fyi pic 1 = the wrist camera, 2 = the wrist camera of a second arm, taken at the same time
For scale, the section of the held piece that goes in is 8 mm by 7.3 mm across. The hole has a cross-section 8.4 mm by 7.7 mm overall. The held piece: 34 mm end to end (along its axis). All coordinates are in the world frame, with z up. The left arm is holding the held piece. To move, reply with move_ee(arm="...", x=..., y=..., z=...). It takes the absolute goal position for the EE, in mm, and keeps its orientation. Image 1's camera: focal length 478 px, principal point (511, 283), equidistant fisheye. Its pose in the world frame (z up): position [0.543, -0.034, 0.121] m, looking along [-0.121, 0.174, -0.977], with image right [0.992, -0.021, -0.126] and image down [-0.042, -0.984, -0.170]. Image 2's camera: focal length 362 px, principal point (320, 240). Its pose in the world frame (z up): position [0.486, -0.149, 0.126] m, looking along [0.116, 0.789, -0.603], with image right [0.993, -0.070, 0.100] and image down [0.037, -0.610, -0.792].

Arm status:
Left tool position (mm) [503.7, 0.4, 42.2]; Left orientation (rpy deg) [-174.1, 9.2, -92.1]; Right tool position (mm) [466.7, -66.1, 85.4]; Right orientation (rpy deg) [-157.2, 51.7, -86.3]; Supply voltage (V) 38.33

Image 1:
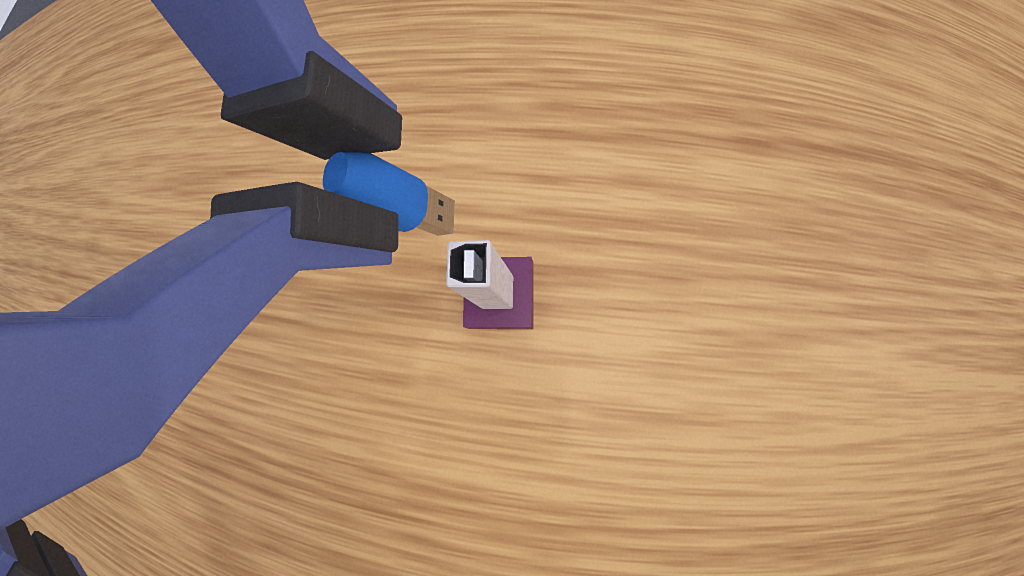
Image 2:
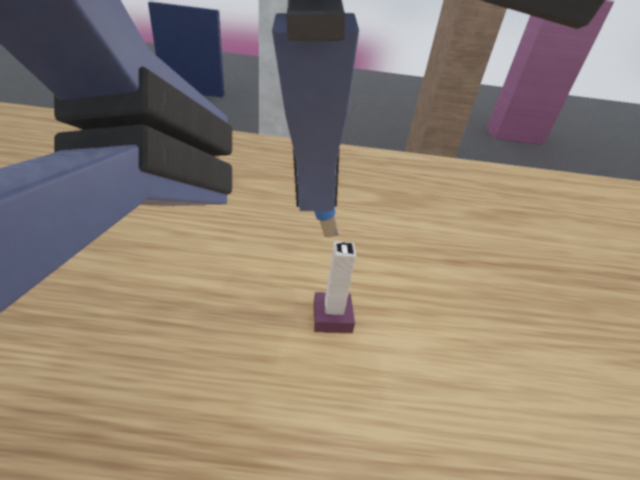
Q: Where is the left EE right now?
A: [503.7, 0.4, 42.2]
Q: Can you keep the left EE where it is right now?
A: move_ee(arm="left", x=503.7, y=0.4, z=42.2)
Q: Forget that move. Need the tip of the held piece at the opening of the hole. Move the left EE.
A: move_ee(arm="left", x=509.7, y=-10.2, z=40.9)
